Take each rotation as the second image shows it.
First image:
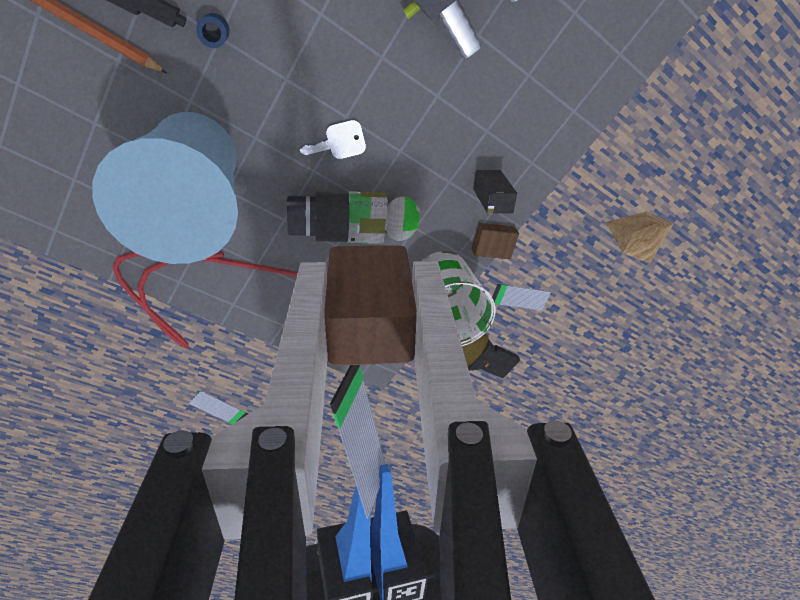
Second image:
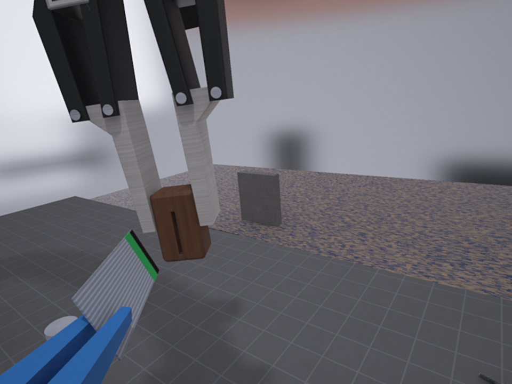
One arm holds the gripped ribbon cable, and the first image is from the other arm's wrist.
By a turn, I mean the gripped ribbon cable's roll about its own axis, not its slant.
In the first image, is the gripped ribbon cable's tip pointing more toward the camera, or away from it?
Toward
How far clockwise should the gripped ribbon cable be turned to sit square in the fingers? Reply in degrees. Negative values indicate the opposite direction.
+32
